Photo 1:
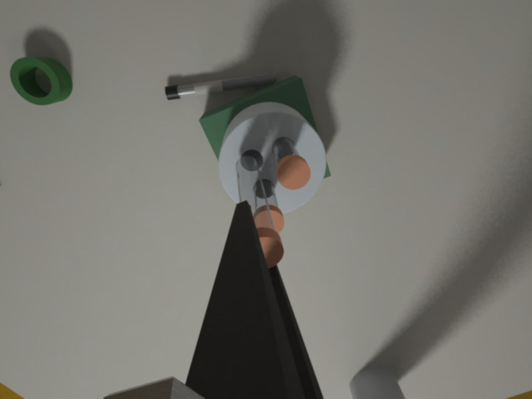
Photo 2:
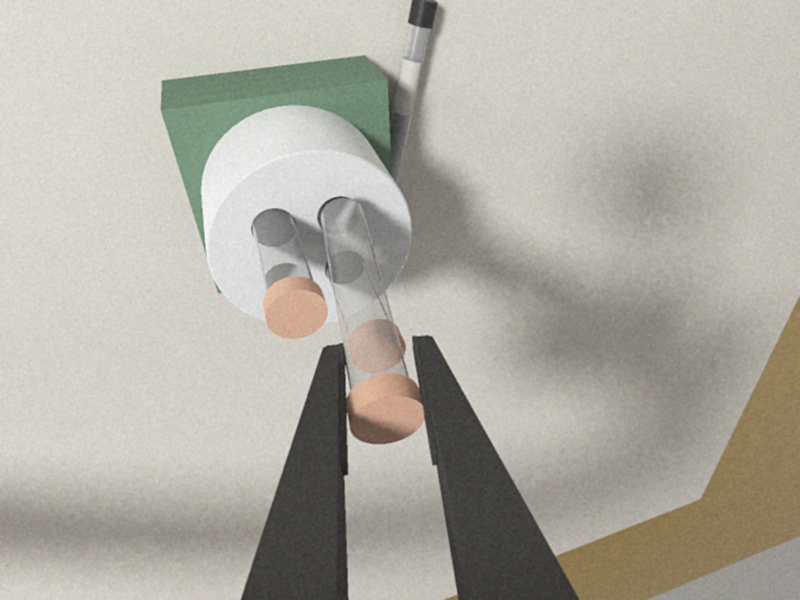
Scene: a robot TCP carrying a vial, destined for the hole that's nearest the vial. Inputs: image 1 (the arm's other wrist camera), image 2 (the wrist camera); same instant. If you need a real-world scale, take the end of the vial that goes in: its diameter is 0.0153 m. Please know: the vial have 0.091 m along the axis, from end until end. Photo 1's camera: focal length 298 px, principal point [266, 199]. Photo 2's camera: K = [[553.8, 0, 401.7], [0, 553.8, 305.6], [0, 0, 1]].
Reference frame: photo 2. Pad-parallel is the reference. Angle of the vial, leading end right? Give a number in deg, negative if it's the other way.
-6

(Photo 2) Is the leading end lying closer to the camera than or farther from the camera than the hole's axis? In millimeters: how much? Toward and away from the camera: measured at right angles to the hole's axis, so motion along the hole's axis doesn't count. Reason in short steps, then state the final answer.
Photo 2: leading end at [342, 215], hole at [338, 215]
Photo 1: leading end at [246, 165], hole at [251, 160]
Let g be the gap along the axis, d the offset away from photo 2's camera, and s the offset to the right in photo 2
s ≈ 1.3 mm
In photo 2 it looks 0.3 mm out along the axis: 0.53 g + 0.85 d = 0.3
In photo 1 it looks 3.2 mm out along the axis: 0.32 g - 0.53 d - 0.79 s = 3.2
Solving: g = 6.8 mm, d = -3.9 mm
Answer: Closer, 3.9 mm

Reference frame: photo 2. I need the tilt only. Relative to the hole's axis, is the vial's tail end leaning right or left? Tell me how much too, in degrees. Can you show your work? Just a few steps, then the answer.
Leading end at [342, 215]
50 mm back along its center line: [362, 307]
If it were straight, that would be at [381, 299]
The difference has a component of 19.8 px left
At about 3.44 px/mm, that's 19.8 / 3.44 = 5.8 mm
Its tail end leans asin(5.8 / 50) = 7° that way, so its leading end points right
Answer: Left, 7°
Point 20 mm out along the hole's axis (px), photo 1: [252, 170]
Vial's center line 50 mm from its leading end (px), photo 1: [253, 203]
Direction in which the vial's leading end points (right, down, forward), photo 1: [-0.13, -0.52, 0.85]
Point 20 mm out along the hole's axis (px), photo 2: [351, 244]
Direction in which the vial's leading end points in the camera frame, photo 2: [-0.20, -0.66, 0.73]
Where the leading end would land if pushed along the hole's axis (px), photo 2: [338, 206]
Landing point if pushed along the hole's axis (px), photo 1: [246, 162]
